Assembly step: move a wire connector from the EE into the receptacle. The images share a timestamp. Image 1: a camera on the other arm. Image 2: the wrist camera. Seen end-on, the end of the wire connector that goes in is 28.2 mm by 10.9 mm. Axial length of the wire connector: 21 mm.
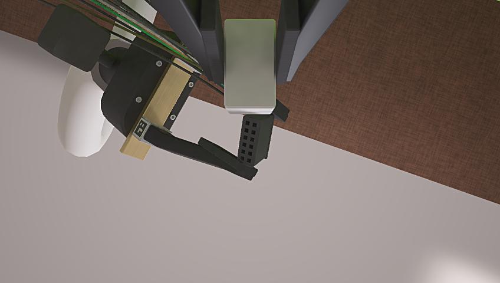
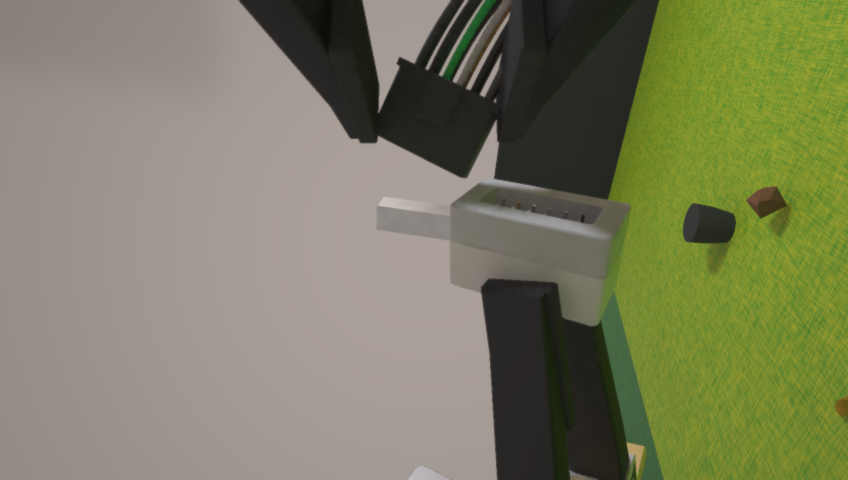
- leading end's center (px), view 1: (248, 142)
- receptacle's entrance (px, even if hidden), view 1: (249, 75)
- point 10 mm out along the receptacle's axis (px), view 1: (249, 80)
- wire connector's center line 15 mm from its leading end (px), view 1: (259, 135)
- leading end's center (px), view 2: (419, 155)
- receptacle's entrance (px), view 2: (540, 204)
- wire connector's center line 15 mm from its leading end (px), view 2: (443, 105)
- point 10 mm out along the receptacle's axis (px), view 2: (544, 166)
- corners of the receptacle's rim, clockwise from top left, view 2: (478, 201), (496, 186), (604, 207), (592, 225)
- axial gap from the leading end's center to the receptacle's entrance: 7.6 mm
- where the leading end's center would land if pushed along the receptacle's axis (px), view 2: (419, 181)
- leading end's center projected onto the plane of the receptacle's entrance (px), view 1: (248, 141)

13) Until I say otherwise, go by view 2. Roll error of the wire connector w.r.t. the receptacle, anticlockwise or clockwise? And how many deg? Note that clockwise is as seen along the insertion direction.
anticlockwise, 13 degrees

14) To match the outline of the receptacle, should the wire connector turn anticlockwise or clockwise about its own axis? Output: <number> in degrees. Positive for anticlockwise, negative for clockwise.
-13

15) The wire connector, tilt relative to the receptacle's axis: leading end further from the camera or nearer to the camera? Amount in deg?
nearer, 18 degrees

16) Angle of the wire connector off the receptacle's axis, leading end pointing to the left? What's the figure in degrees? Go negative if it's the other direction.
25

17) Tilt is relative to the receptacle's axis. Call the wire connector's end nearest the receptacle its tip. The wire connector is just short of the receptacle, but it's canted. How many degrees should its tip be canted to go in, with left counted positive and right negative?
-25°

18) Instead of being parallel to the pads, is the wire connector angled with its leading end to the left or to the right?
left

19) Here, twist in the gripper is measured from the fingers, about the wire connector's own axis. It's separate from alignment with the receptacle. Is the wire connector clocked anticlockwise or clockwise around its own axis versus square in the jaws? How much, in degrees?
clockwise, 12 degrees

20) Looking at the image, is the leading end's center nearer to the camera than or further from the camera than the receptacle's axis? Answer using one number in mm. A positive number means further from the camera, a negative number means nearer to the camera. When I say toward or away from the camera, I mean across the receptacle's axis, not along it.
13.4

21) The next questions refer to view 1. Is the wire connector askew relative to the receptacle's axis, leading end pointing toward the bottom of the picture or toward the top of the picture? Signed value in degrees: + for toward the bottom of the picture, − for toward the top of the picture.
16
